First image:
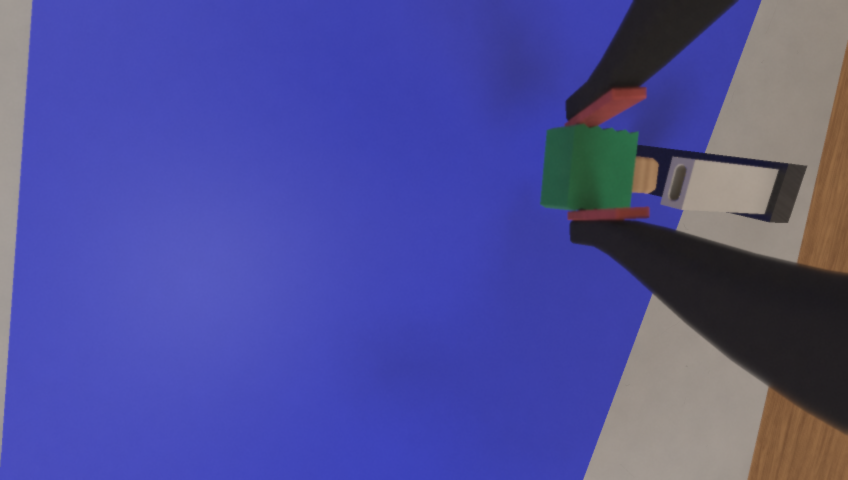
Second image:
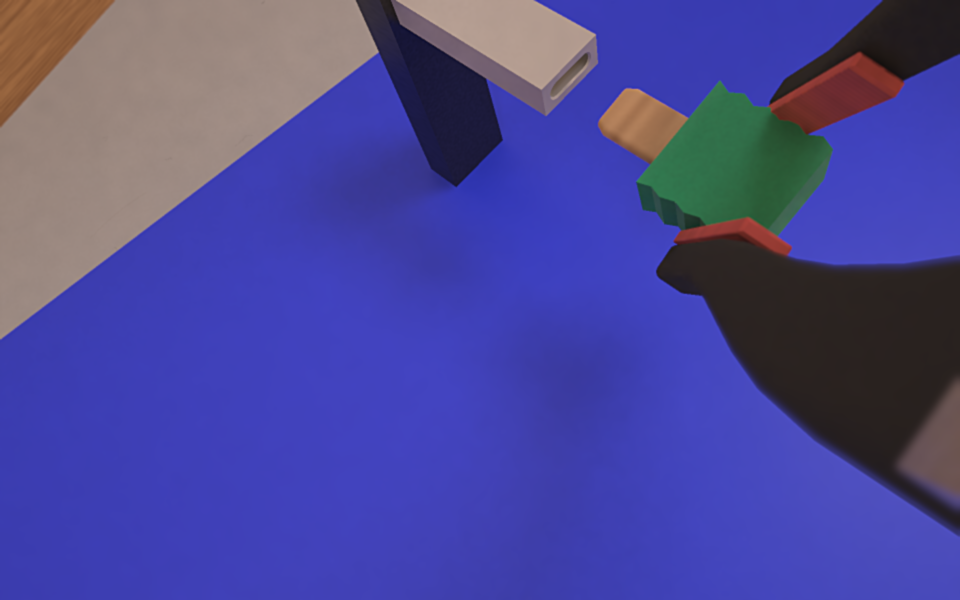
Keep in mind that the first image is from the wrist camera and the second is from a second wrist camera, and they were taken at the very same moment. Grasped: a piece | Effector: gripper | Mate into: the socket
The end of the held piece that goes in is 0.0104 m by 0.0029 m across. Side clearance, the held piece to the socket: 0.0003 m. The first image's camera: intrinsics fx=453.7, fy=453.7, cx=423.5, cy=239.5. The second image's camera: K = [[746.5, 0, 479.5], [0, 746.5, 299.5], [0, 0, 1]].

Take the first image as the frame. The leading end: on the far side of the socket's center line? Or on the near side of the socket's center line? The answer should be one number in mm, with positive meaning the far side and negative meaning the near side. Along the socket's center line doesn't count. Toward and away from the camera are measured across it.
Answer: -1

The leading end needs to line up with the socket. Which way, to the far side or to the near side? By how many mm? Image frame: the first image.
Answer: 1 mm to the far side

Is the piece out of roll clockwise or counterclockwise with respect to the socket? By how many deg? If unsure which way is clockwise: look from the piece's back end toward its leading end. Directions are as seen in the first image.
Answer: 9° counterclockwise

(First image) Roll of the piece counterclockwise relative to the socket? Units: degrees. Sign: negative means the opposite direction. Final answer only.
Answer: +9

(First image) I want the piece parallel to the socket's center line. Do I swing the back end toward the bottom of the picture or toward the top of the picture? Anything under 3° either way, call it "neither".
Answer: neither

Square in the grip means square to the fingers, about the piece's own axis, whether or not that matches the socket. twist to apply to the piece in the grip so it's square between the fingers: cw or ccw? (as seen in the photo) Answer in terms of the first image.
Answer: ccw

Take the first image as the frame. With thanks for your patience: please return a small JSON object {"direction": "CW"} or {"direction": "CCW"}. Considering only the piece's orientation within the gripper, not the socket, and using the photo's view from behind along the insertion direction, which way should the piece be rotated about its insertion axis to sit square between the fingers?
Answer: {"direction": "CCW"}

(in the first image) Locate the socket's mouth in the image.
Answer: [677, 182]

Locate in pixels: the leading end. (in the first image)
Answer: [653, 176]

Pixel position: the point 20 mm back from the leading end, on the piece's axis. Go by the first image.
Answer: [602, 171]

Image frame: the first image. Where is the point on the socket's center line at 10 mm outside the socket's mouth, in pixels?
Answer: [654, 181]

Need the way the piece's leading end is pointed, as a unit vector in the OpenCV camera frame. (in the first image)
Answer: [0.92, 0.01, 0.40]

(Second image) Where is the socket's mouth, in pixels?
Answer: [570, 76]

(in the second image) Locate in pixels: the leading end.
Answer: [612, 107]

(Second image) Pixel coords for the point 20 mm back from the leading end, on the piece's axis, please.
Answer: [705, 163]

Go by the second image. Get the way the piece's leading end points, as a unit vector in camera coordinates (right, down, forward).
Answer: [-0.71, -0.57, 0.40]

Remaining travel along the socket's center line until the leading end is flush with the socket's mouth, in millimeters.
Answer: 11 mm

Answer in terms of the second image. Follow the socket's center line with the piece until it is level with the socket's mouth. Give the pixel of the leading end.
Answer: [565, 79]

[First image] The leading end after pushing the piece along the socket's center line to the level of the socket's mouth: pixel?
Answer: [679, 178]

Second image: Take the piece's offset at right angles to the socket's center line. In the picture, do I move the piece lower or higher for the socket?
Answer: Move it higher in the picture.

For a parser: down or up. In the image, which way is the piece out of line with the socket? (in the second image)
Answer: down
